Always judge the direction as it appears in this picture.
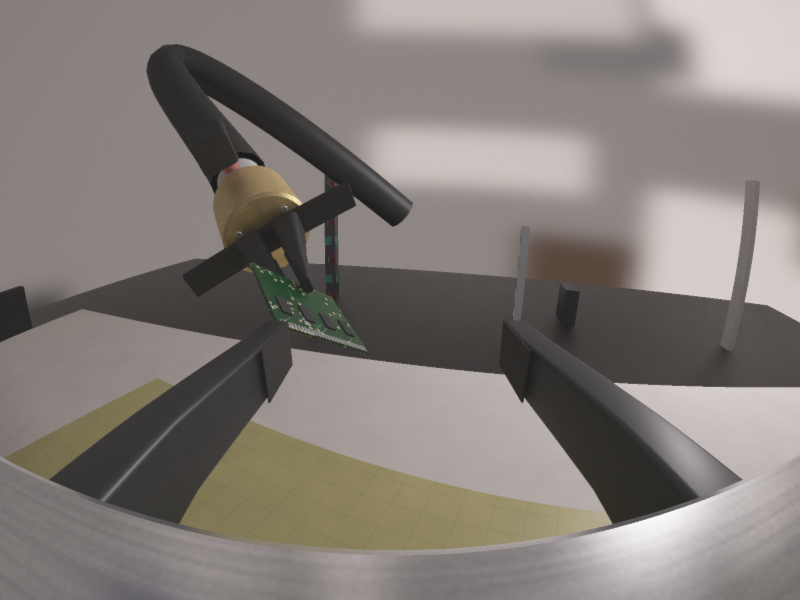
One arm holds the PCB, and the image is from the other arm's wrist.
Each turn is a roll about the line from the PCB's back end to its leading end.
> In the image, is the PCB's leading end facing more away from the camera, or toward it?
Toward
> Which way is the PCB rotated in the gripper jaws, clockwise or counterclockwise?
Counterclockwise
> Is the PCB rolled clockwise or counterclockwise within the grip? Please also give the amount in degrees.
30 degrees counterclockwise
